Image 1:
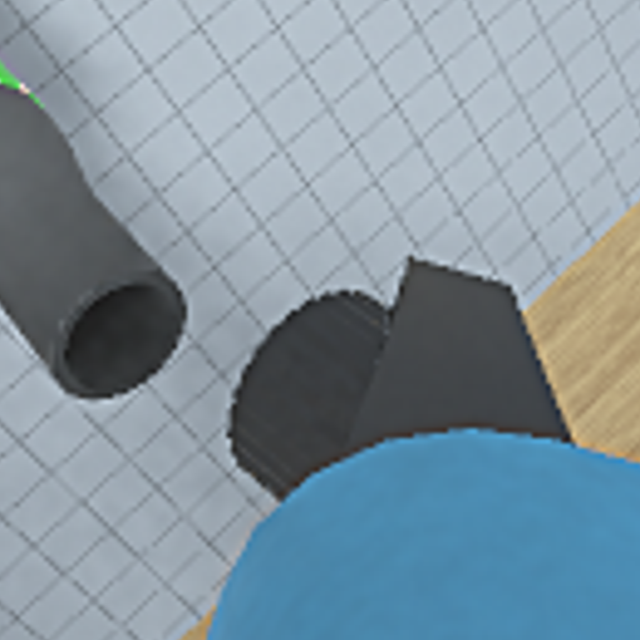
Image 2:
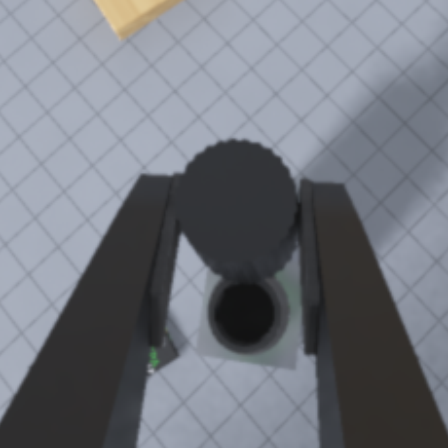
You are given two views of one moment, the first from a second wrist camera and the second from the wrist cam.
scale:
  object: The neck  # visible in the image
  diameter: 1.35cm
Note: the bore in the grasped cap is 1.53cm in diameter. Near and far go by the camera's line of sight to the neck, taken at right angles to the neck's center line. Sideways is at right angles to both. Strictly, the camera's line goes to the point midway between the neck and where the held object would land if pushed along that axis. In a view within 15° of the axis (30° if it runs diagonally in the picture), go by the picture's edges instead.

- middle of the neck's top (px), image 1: (121, 337)
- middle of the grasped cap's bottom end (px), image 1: (311, 384)
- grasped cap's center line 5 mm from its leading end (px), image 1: (347, 412)
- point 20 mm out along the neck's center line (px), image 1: (231, 469)
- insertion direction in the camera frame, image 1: [-0.57, -0.37, 0.73]
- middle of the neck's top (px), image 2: (244, 313)
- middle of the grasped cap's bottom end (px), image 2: (246, 227)
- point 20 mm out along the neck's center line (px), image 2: (240, 315)
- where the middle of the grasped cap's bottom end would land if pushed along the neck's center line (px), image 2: (247, 231)
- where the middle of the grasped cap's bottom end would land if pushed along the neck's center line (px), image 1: (252, 322)
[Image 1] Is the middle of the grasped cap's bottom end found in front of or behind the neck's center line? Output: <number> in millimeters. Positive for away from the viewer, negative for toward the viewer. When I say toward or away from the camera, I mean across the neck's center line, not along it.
10.4
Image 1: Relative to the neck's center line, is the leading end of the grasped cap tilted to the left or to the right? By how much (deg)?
left, 7°
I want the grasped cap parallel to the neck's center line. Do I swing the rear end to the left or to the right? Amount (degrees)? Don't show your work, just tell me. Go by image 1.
left, 7°
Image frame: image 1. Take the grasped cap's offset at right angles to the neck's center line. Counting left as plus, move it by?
9.7 mm
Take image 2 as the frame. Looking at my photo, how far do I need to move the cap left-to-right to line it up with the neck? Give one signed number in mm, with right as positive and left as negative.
-0.7 mm
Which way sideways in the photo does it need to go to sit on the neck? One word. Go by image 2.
left
